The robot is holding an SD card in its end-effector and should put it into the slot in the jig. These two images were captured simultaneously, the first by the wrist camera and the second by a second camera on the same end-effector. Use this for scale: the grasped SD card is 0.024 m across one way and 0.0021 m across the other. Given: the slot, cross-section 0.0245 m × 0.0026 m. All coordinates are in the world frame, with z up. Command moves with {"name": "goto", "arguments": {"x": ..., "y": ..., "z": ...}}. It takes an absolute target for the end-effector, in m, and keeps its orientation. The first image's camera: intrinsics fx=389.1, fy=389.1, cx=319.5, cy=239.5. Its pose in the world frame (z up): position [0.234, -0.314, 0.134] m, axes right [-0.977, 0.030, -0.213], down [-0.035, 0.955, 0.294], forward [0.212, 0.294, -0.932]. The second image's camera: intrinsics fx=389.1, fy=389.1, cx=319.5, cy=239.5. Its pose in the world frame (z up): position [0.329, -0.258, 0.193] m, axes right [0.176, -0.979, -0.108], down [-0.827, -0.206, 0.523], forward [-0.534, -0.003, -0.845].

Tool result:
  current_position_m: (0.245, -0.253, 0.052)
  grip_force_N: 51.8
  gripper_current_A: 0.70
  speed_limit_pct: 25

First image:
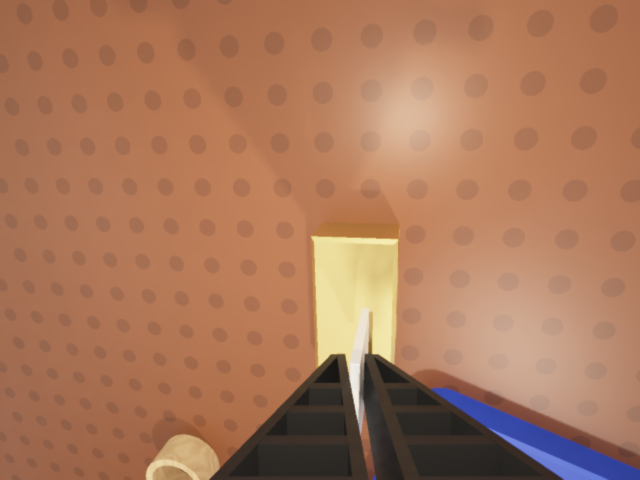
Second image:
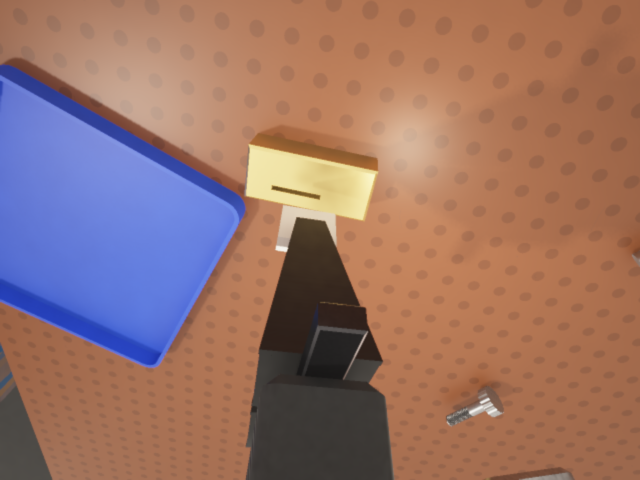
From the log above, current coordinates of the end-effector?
(0.245, -0.253, 0.052)
